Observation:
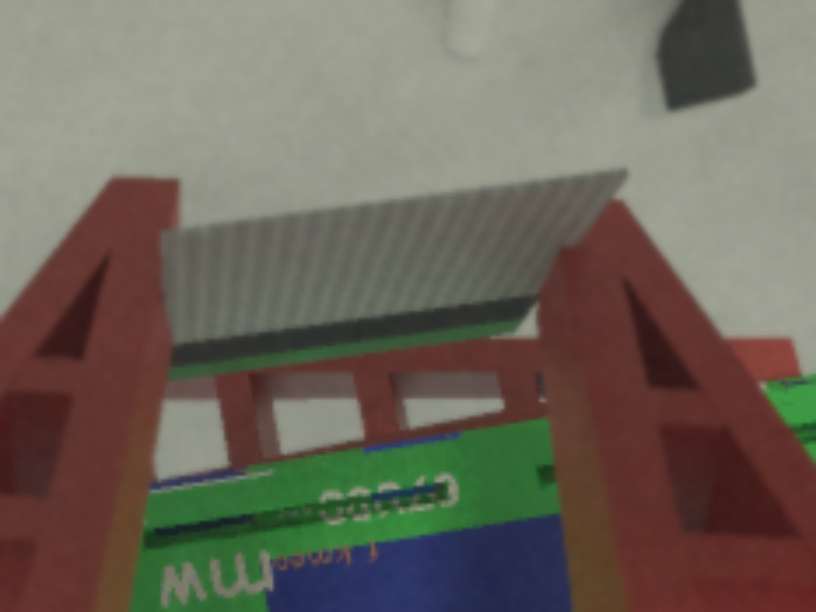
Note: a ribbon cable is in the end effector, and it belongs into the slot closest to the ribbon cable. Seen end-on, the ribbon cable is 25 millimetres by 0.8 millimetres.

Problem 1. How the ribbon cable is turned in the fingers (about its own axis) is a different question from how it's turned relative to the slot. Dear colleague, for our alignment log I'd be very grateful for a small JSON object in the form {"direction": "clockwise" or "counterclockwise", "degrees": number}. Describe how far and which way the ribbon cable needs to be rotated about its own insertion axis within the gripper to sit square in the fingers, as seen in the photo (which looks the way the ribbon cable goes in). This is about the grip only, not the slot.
{"direction": "clockwise", "degrees": 12}

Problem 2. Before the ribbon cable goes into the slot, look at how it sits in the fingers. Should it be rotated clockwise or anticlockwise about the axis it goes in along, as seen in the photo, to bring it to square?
It should be rotated clockwise.

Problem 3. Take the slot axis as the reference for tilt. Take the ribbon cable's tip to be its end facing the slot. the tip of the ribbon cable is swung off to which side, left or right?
left

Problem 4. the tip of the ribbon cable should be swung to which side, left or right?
right

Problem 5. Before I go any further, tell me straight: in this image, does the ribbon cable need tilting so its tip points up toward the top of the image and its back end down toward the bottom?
No

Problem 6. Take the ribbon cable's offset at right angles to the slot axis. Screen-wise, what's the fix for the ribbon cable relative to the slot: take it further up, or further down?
Take it further down on the screen.
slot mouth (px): [296, 514]
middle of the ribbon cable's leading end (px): [339, 352]
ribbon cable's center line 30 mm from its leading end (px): [388, 223]
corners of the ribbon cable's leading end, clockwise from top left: [168, 370], [508, 323], [510, 333], [169, 381]
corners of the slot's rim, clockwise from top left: [141, 530], [446, 480], [450, 499], [144, 548]
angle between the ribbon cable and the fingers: 46°
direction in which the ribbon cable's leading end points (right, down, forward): [-0.01, 0.21, 0.98]
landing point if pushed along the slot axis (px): [331, 441]
